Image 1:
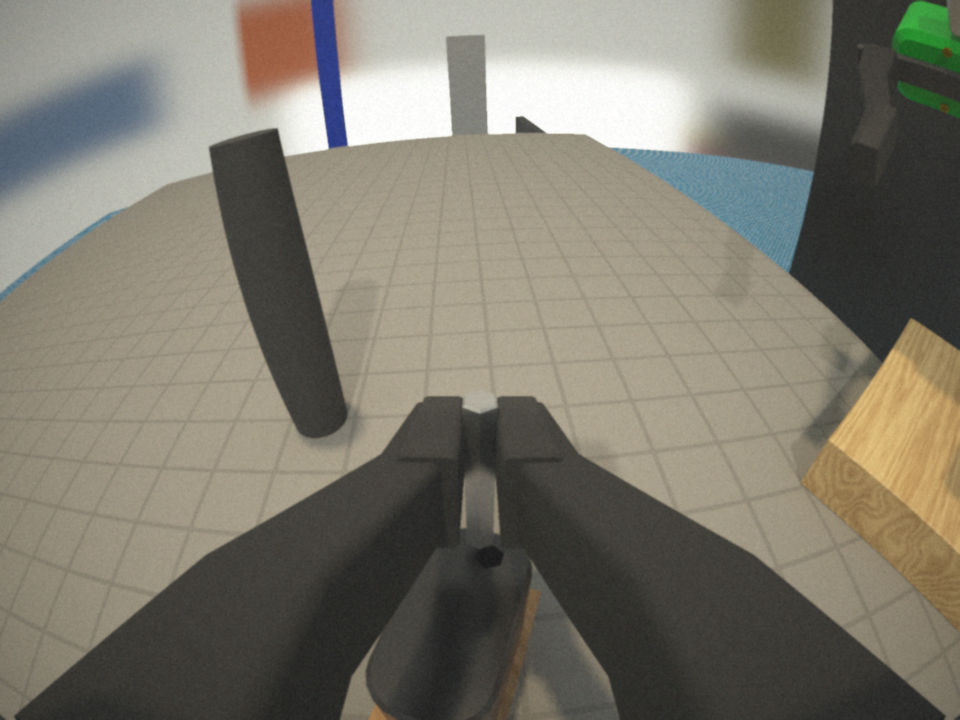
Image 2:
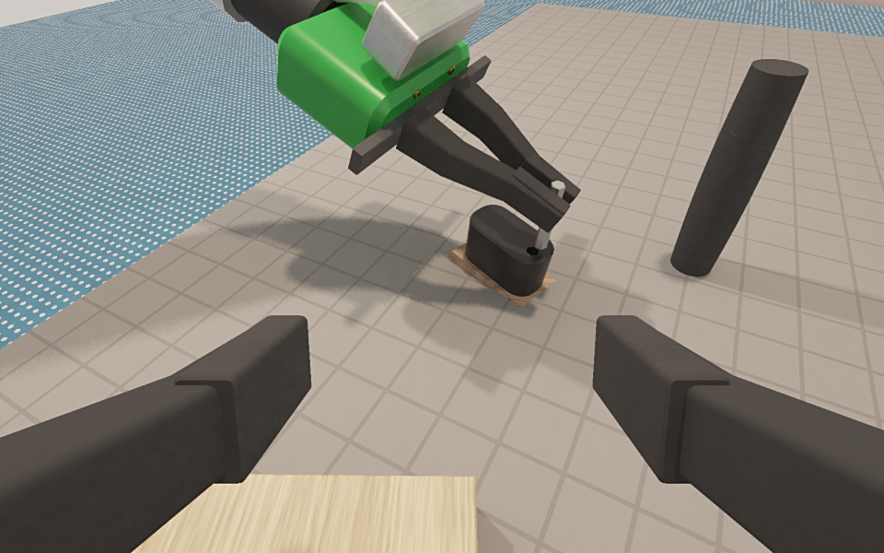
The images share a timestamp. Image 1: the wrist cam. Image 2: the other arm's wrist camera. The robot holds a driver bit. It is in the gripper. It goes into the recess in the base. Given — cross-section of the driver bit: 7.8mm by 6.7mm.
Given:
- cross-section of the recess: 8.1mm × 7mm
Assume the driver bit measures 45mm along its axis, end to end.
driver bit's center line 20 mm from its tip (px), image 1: [480, 486]
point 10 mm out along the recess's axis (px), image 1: [490, 533]
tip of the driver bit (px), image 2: [540, 245]
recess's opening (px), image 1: [489, 556]
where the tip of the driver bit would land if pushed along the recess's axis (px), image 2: [538, 250]
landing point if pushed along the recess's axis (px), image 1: [479, 547]
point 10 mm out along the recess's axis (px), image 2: [536, 239]
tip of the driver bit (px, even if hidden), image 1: [480, 538]
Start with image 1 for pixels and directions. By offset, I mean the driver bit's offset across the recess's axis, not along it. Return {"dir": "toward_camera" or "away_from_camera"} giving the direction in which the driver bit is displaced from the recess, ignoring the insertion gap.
{"dir": "away_from_camera"}
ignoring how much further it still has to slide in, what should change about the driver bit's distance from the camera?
make it closer
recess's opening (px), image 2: [532, 251]
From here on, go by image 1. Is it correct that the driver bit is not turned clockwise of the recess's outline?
Yes
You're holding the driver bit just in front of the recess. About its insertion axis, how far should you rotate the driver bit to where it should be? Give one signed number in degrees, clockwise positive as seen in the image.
+16°
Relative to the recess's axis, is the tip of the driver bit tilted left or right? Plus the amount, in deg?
0 degrees
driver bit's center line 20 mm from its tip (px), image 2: [547, 220]
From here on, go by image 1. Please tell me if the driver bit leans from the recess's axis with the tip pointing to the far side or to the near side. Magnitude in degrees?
1 degree to the far side
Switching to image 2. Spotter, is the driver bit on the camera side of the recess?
No
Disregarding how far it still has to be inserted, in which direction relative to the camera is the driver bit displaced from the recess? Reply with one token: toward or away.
away
